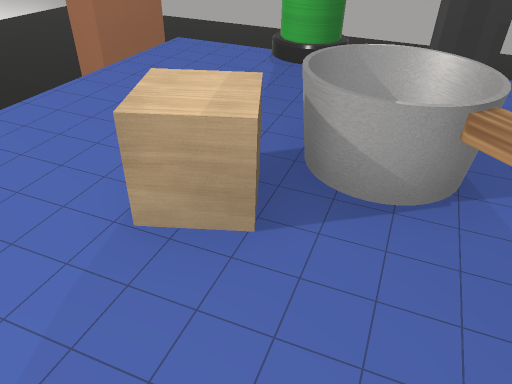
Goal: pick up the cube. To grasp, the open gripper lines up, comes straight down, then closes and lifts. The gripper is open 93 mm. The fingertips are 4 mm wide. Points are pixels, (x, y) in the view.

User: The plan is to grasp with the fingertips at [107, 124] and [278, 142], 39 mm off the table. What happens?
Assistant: It's held firmly, and lifts cleanly.
